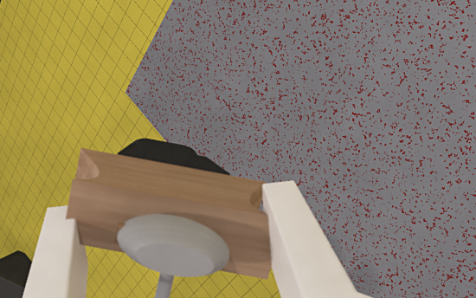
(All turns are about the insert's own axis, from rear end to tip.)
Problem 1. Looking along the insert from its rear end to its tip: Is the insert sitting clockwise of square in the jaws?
Yes
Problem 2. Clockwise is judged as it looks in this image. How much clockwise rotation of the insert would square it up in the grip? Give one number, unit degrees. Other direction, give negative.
-18
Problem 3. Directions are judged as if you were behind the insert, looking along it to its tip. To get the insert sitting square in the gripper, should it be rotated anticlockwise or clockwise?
Anticlockwise
